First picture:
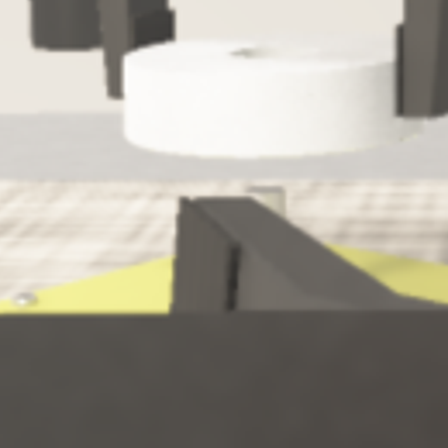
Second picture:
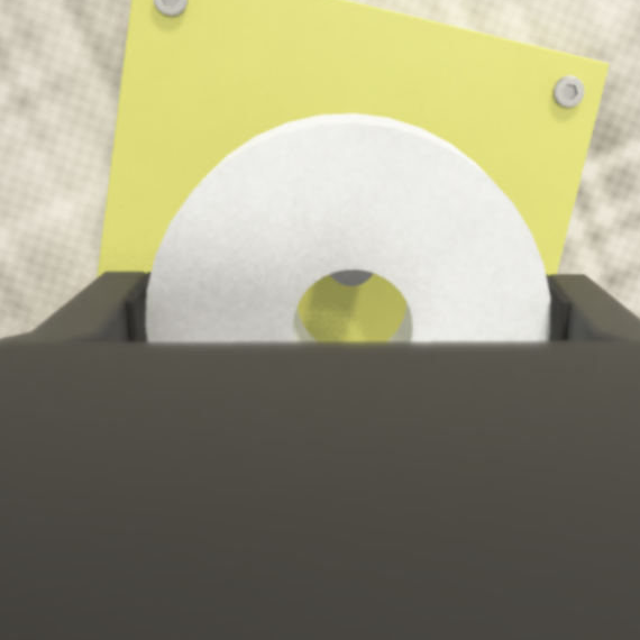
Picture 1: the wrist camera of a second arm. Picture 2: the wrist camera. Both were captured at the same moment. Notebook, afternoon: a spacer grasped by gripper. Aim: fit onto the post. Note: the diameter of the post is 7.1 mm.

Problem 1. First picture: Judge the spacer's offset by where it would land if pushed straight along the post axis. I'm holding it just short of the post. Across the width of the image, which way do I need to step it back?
To the left.

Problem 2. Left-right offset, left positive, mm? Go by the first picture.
-1.7 mm

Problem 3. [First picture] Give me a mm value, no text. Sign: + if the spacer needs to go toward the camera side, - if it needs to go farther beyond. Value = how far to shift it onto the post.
2.8

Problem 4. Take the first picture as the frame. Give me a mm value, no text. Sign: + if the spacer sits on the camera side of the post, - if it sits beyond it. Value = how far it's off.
-2.8

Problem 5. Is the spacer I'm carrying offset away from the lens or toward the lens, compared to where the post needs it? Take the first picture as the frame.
It's offset away from the lens.
